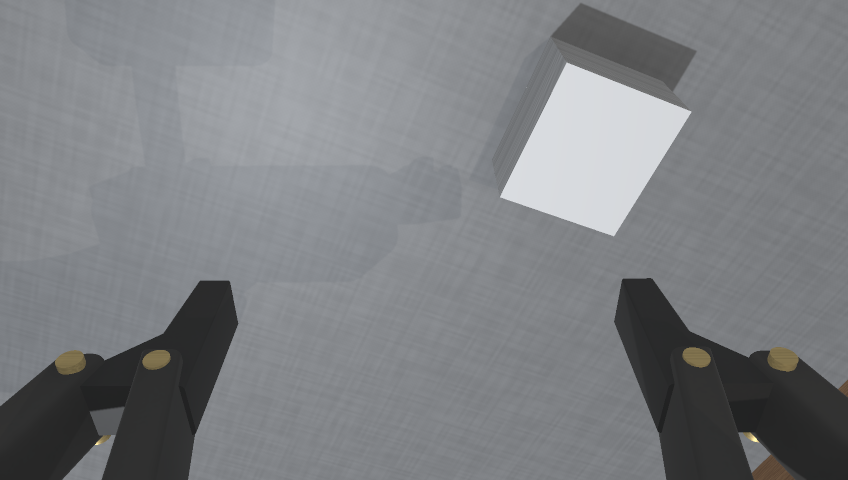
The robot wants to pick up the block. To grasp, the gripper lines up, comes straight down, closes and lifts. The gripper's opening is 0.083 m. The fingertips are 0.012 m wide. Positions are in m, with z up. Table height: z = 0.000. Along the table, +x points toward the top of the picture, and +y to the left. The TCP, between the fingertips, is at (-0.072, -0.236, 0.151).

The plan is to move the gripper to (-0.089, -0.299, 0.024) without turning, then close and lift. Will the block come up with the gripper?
Yes.
